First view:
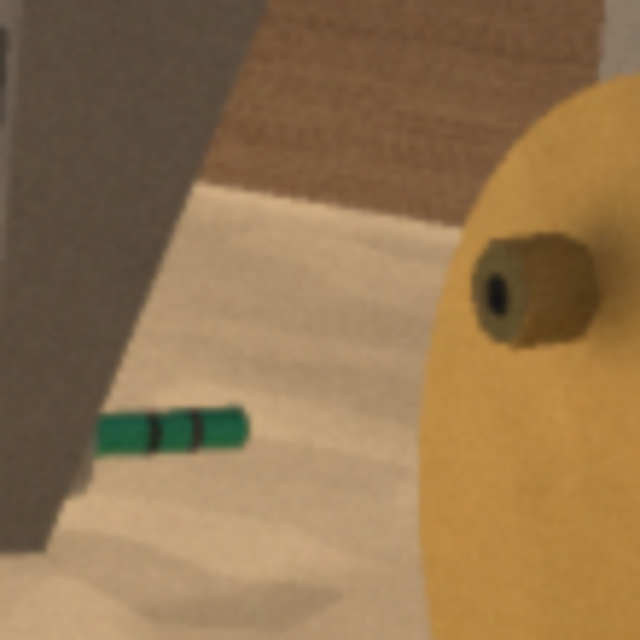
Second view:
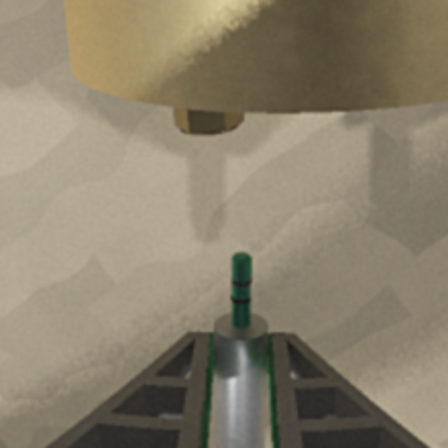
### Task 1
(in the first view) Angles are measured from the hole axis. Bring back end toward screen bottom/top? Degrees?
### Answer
Toward screen bottom, 5°

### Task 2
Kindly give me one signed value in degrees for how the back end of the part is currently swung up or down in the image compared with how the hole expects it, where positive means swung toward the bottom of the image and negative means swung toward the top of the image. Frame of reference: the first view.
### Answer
-5°

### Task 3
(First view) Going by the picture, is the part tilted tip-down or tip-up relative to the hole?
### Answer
tip-down

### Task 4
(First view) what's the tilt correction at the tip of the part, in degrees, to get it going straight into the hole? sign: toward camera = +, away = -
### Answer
-3°

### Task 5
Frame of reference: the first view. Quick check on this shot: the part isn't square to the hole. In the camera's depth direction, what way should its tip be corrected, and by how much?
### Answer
Away from the camera, 3°

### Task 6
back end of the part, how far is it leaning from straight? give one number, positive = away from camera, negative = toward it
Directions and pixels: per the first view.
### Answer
+3°

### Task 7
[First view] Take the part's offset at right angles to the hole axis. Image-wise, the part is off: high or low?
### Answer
Low

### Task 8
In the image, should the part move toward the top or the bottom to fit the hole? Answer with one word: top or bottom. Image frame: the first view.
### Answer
top
